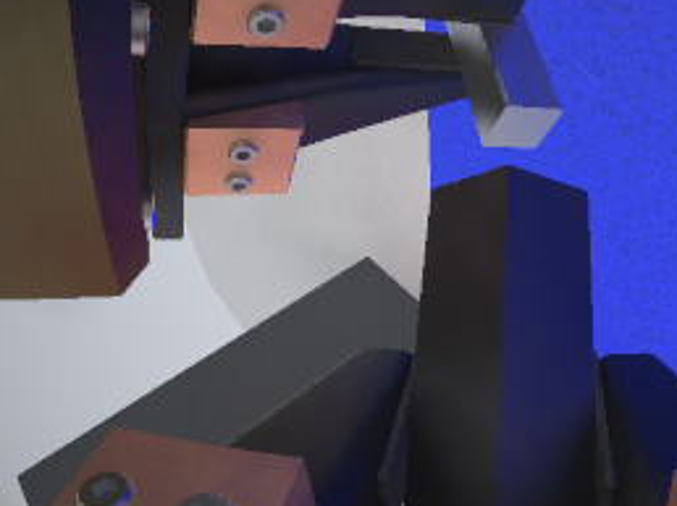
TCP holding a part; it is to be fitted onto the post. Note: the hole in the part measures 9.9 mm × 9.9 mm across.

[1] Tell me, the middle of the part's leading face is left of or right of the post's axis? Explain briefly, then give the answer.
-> Leading end at (510, 210), post at (522, 128)
Gap along the axis ≈ 13.2 mm
Pushed straight on, it lands at (485, 130)
Its miss has a component of 35.8 px left
Scale that way ≈ 6.97 px/mm
Offset = 35.8 / 6.97 = 5.1 mm
Final answer: Left
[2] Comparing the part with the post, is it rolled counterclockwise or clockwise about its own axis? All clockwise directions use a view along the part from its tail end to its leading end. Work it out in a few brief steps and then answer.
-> Across its leading end, its midline runs from (445, 228) to (582, 190)
Matched to the post, that would run from (479, 243) to (547, 171)
So it's rolled about 34° clockwise
Final answer: Clockwise
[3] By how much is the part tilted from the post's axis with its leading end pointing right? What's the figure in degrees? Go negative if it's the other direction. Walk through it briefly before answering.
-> Leading end at (510, 210)
30 mm back along its center line: (503, 439)
If it were straight, that would be at (580, 431)
The difference has a component of 73.6 px left
At about 8.72 px/mm, that's 73.6 / 8.72 = 8.4 mm
Its tail end leans asin(8.4 / 30) = 16° that way, so its leading end points right
Final answer: +16
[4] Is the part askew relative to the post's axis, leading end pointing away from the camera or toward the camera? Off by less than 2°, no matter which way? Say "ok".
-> Away
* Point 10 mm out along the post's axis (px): (542, 186)
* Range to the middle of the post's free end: 9.3 cm
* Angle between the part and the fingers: 39°
